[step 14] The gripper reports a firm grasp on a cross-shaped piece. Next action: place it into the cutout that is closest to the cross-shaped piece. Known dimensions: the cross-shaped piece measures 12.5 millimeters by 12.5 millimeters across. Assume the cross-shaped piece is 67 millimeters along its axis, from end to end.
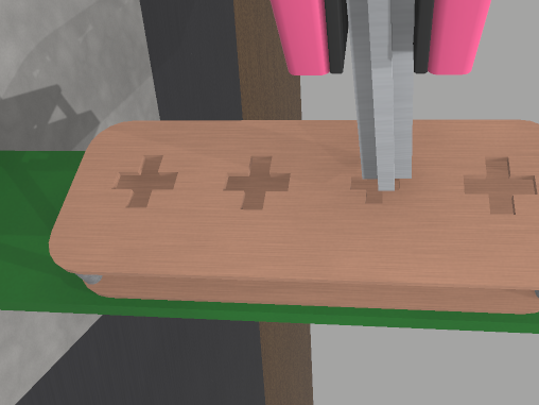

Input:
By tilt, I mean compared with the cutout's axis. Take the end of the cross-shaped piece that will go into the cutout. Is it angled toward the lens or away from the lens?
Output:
Toward the lens
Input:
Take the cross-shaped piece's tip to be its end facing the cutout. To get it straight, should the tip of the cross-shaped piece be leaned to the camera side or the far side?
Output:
Lean it 10° to the far side.
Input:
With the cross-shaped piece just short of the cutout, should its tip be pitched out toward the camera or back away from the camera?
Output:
Back away from the camera
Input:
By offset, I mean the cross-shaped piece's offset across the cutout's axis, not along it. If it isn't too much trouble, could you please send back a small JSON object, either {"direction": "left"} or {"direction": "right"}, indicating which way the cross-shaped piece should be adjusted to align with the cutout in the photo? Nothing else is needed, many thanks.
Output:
{"direction": "left"}
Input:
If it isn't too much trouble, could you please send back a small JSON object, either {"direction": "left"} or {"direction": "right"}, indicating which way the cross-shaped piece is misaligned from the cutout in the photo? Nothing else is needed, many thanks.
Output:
{"direction": "right"}
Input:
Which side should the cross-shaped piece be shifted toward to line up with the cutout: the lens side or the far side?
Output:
the lens side
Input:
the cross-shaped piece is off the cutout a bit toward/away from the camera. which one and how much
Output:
away, 0.7 mm
